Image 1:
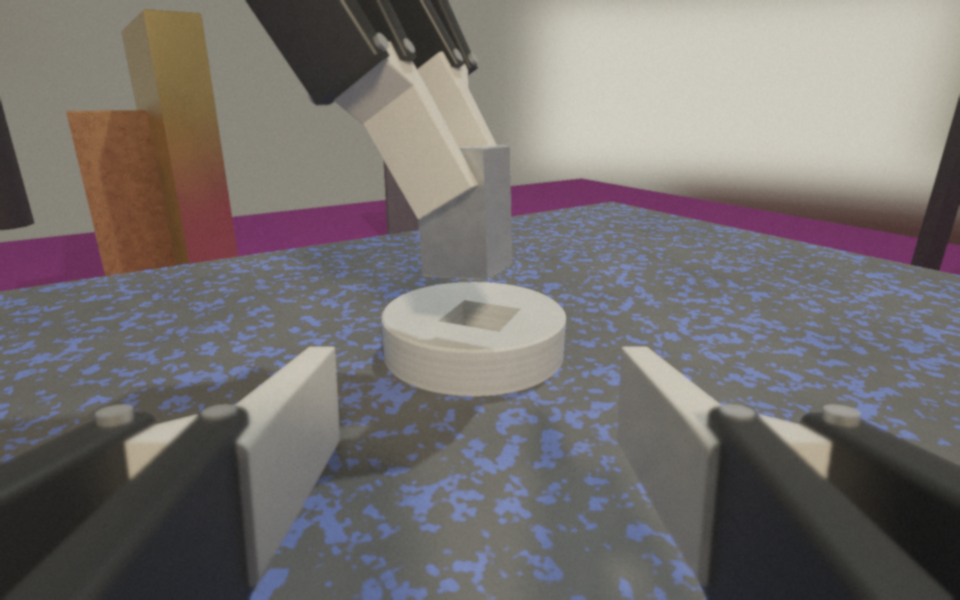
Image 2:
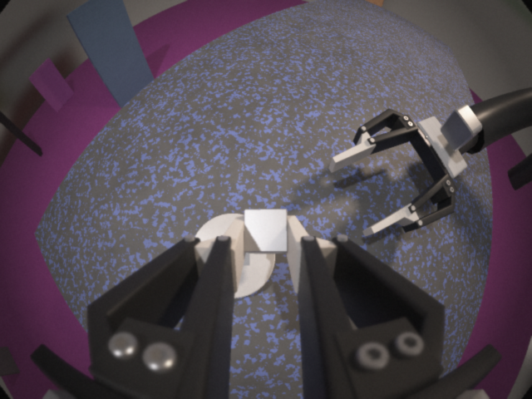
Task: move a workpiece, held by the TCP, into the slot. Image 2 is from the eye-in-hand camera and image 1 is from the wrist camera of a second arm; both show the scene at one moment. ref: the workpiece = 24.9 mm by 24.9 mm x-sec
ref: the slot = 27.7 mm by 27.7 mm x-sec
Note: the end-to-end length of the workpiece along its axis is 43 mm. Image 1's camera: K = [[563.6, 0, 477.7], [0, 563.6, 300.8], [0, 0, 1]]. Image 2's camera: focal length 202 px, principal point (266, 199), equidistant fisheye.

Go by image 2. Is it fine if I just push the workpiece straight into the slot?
No. Tilt the workpiece's rear end 3° right and 4° toward the top of the picture, pivoting on its leading end. Shift the workpiece 29 mm left and 7 mm toward the bottom of the picture. Then push it straight in.
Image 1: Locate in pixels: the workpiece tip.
(468, 270)
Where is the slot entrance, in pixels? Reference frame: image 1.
(480, 314)
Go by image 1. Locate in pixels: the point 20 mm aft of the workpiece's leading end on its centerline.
(466, 215)
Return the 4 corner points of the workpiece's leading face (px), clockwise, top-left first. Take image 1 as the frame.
(424, 276), (453, 261), (510, 264), (486, 280)
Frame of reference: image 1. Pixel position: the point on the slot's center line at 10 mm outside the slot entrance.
(480, 293)
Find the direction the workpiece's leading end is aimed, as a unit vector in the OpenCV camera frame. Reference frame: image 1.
[0.04, 0.96, 0.28]
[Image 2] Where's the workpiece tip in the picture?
(267, 237)
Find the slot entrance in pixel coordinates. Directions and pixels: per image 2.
(234, 250)
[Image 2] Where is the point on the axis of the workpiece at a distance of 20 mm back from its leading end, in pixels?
(266, 234)
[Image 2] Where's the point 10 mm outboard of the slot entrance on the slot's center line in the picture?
(233, 249)
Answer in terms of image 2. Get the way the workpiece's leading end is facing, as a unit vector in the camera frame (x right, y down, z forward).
[0.03, 0.29, 0.96]
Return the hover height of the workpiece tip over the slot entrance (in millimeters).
29
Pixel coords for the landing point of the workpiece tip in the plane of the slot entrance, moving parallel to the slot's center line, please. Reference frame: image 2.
(266, 243)
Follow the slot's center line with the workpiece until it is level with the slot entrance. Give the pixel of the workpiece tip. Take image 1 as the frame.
(468, 343)
